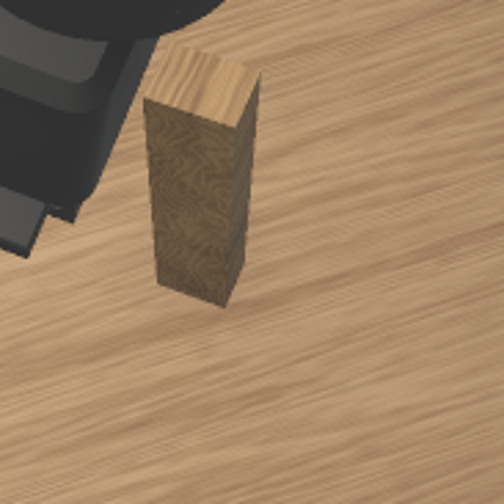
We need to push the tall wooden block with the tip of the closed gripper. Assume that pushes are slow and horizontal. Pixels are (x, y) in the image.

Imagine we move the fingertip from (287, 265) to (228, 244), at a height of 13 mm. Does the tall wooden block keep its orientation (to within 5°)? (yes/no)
no
